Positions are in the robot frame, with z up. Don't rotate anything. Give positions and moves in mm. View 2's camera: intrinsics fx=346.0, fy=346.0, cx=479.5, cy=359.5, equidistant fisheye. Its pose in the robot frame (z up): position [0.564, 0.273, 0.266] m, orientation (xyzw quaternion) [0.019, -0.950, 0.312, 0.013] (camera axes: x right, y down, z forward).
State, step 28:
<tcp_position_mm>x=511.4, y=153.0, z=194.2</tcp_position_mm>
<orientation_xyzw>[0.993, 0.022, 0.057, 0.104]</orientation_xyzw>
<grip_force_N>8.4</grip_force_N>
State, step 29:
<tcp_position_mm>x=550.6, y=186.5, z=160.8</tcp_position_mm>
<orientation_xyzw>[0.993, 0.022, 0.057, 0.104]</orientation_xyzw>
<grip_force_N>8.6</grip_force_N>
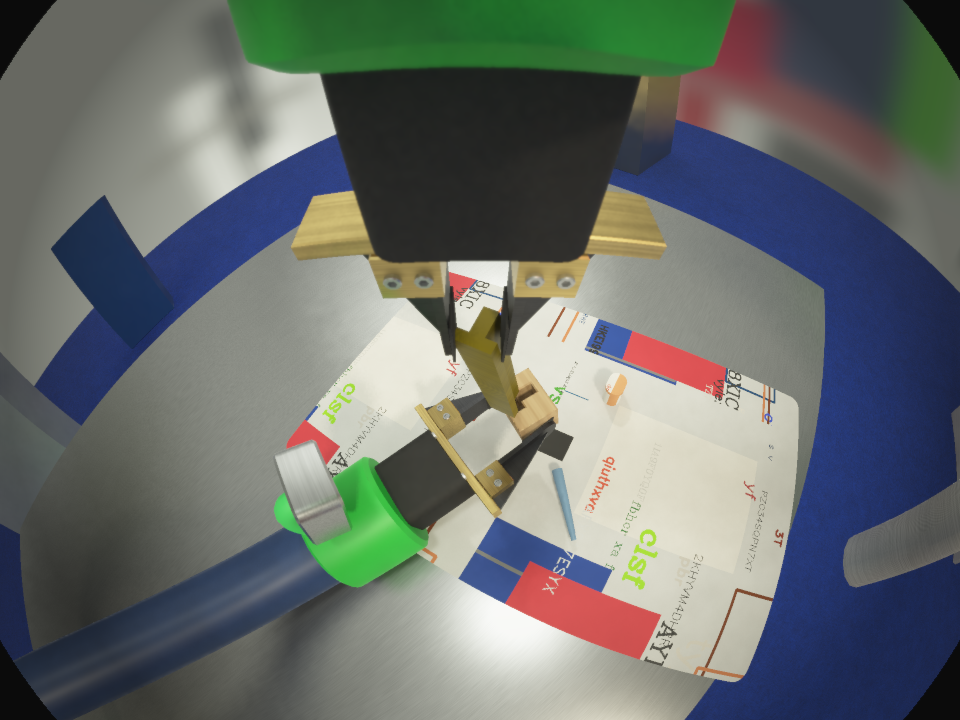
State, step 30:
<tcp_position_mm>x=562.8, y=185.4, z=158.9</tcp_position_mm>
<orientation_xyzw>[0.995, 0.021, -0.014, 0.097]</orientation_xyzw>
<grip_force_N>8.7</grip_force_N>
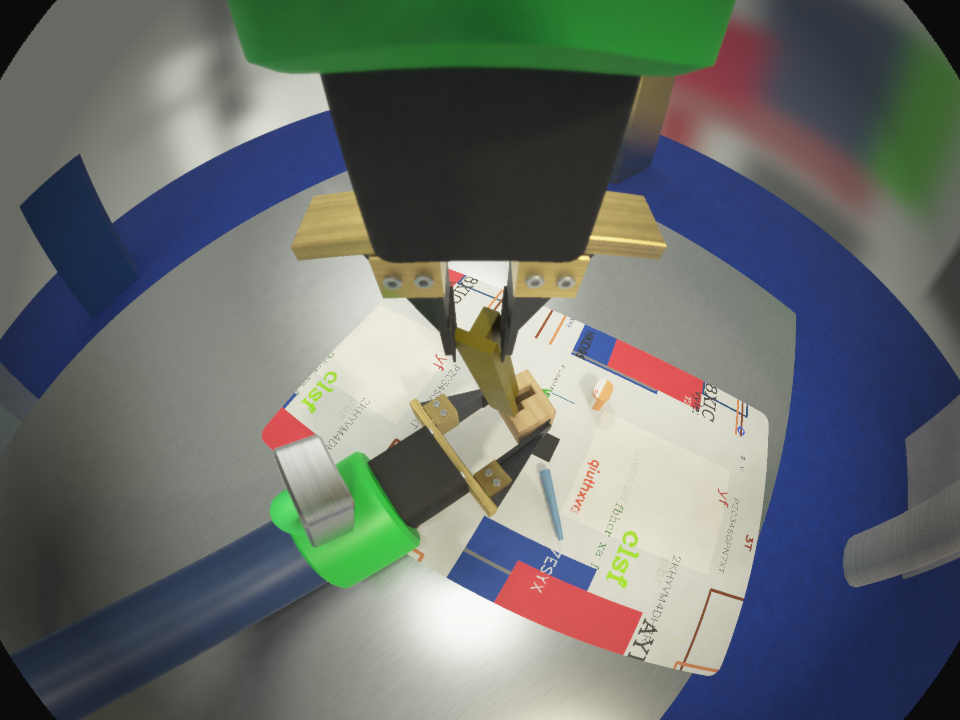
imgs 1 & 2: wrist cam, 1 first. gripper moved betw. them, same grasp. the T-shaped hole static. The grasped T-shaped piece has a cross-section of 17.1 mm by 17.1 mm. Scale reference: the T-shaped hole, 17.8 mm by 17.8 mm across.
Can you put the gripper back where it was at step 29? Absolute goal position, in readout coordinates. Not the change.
x=550.6, y=186.5, z=160.8

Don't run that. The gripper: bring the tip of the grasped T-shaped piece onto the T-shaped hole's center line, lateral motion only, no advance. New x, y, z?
x=554.5, y=179.9, z=160.5
